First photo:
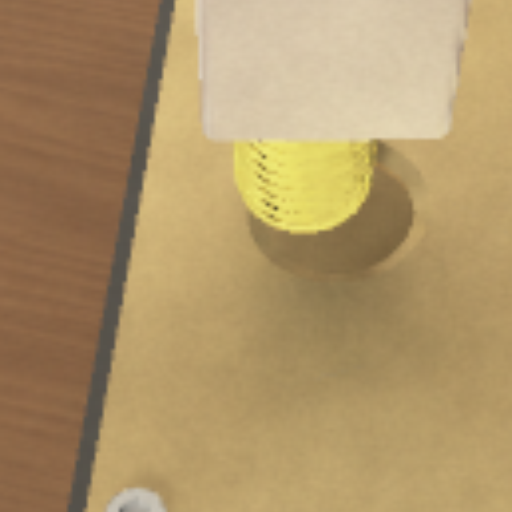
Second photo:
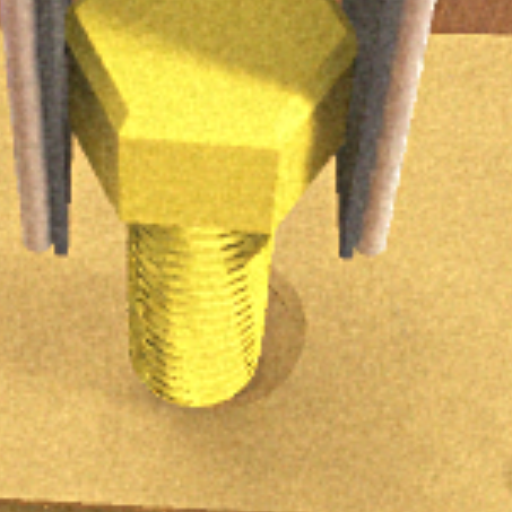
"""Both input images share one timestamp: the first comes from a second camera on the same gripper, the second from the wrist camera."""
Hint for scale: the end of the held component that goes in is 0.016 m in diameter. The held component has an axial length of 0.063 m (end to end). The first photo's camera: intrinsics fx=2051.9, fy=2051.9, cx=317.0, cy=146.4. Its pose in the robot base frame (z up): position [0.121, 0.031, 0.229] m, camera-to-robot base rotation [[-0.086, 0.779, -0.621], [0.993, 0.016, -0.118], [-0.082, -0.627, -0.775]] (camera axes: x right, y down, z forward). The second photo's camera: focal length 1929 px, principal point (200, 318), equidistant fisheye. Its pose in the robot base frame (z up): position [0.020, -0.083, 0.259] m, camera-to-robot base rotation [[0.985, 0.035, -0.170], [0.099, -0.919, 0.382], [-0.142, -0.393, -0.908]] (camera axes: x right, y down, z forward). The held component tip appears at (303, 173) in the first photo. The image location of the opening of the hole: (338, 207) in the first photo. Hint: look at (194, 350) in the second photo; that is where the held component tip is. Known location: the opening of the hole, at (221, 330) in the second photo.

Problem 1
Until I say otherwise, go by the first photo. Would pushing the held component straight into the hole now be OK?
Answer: Not yet. Tilt the held component's upper end 5° left and 10° away from the camera, pivoting on its bottom. Move the held component 3.4 mm right and 3.2 mm towards the camera. Then push it straight in.
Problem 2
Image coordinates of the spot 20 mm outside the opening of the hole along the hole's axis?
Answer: (324, 92)
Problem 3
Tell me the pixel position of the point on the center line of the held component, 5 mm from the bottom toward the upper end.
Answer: (304, 151)
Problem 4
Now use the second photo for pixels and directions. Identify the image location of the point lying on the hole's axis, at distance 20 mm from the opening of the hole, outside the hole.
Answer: (197, 261)
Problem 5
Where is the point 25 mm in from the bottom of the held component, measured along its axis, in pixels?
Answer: (199, 240)
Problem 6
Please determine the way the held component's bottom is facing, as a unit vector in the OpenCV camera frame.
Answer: [-0.03, 0.49, 0.87]
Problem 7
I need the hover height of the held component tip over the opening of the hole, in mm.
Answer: 2.9
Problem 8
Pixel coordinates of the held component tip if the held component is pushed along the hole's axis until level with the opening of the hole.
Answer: (197, 359)
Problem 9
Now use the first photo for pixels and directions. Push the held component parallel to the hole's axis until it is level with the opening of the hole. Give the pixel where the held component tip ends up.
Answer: (306, 189)
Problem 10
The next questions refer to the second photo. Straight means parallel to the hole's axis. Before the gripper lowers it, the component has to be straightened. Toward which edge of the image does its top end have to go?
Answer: Left
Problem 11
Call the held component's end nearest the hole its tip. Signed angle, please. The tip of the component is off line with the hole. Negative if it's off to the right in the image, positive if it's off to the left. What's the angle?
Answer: 11°
